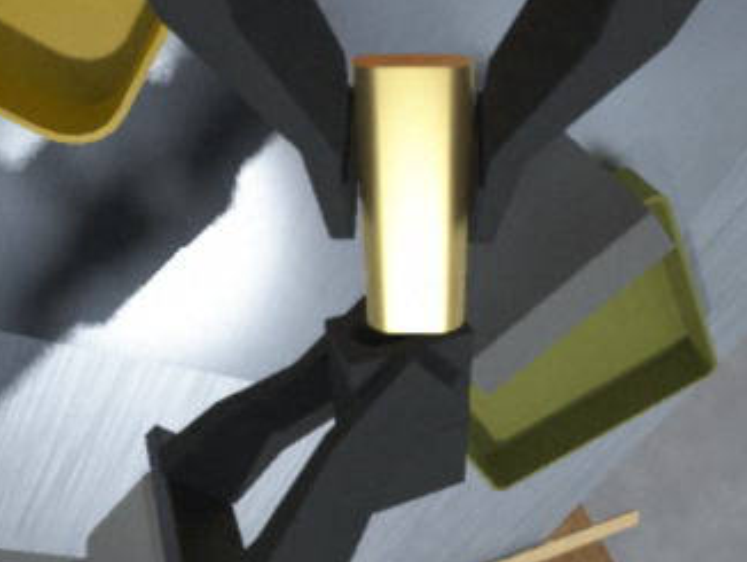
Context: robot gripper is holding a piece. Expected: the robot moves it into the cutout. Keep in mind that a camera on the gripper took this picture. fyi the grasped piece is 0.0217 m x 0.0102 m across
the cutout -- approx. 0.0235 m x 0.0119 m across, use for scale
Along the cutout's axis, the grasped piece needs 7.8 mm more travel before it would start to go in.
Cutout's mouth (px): (397, 325)
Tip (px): (415, 318)
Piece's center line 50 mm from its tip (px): (413, 88)
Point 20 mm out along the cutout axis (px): (395, 252)
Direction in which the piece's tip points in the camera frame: [0.00, 0.80, 0.59]
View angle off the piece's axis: 56 deg
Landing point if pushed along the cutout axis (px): (415, 346)
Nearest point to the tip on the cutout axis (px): (397, 298)
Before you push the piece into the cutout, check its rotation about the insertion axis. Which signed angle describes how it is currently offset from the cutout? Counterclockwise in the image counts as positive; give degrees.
-25°
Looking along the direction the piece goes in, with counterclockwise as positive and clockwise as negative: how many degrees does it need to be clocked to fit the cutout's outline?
25°
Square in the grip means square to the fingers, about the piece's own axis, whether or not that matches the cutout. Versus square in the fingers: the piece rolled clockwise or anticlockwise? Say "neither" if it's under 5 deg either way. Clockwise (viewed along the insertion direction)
neither
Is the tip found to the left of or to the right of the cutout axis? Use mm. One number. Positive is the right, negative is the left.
4.2
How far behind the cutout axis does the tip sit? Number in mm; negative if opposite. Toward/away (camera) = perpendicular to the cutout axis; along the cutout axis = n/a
-8.5
